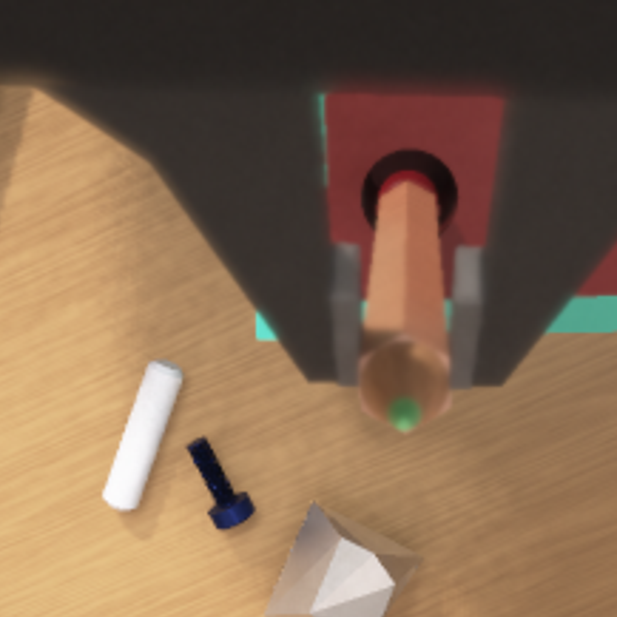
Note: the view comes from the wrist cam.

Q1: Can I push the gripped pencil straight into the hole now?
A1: Yes. It's lined up and straight, so guide it straight in.
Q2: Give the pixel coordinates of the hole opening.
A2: (409, 198)
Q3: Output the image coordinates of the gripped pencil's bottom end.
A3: (408, 199)
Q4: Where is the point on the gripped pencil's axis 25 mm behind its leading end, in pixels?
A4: (407, 226)
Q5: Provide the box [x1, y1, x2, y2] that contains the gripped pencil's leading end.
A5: [385, 176, 431, 222]
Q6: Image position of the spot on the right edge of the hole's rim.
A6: (458, 198)
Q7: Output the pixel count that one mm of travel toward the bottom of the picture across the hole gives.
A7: 6.6
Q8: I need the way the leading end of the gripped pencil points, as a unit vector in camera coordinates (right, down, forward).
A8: [0.02, -0.28, 0.96]
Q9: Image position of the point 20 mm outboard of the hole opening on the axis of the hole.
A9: (409, 218)
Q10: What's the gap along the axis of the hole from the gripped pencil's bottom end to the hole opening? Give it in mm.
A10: Hard to tell when looking along the axis: probably 0 to 15 mm. A look from the side would help.
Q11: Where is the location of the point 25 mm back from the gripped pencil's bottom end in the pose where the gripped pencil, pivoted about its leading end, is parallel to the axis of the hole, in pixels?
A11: (407, 225)
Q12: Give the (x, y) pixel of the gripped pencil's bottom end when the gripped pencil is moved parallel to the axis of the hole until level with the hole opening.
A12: (408, 196)
